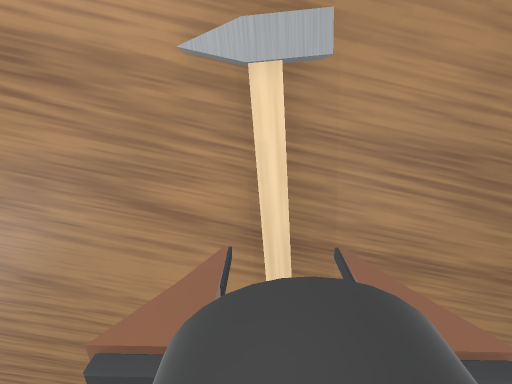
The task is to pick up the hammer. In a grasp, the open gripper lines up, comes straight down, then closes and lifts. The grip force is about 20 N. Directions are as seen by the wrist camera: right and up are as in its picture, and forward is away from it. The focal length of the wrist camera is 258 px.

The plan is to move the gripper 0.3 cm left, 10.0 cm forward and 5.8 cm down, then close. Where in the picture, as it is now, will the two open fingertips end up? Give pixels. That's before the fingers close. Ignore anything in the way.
(239, 291) and (295, 292)

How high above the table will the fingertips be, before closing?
0.3 cm

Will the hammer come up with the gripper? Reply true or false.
false

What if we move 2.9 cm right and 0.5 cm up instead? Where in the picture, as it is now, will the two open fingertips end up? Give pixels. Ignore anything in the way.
(292, 241) and (395, 242)

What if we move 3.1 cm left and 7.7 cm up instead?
(166, 88) and (268, 88)
